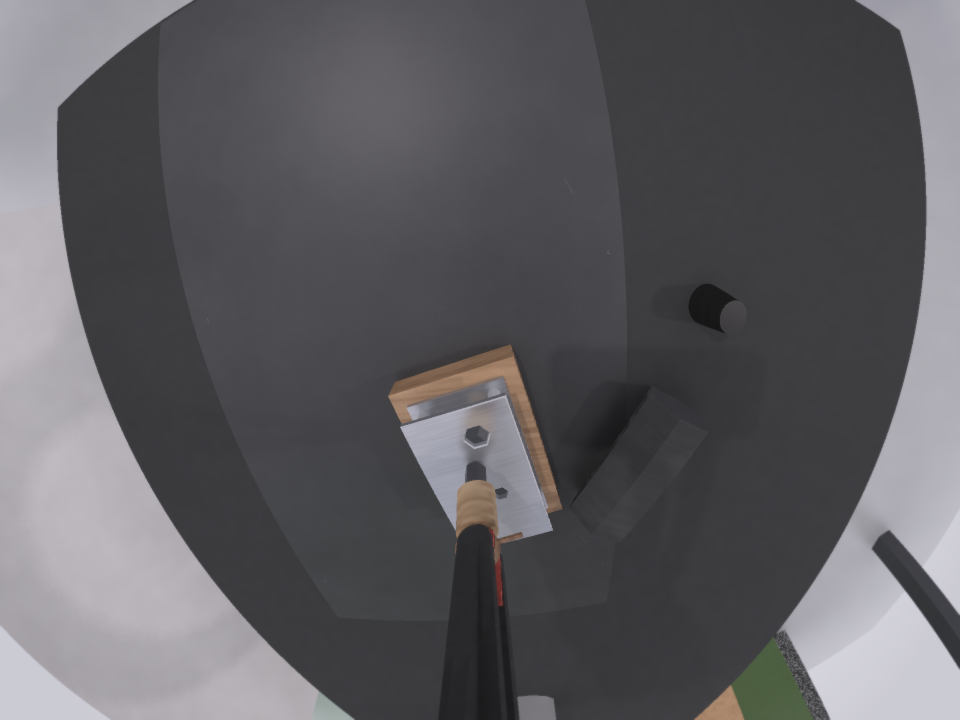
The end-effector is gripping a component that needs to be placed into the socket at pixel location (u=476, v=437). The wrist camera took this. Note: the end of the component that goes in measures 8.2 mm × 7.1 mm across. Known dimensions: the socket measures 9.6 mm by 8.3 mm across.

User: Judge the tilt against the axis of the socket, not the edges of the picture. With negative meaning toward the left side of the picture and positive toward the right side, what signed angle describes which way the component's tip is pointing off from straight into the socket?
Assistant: -2°
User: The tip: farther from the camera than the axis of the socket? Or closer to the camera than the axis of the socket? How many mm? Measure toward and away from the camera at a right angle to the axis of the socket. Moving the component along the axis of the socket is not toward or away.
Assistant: 12.6 mm farther
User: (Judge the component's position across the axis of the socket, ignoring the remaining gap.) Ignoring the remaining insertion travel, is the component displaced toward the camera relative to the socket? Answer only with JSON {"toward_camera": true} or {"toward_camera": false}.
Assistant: {"toward_camera": false}
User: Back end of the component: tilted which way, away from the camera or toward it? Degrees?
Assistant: Away from the camera, 2°
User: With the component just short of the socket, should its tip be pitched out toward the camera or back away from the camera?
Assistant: Back away from the camera
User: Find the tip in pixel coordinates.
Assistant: (475, 466)
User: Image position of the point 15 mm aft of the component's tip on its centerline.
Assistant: (476, 492)
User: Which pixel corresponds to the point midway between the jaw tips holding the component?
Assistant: (480, 538)
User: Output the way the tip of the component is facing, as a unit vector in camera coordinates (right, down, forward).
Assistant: [-0.03, -0.39, 0.92]
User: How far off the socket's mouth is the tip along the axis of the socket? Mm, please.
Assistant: 0.7 mm
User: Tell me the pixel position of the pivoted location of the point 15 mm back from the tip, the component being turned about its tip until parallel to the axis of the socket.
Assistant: (474, 491)
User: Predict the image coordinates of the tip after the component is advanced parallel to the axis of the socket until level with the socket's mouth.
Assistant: (475, 464)
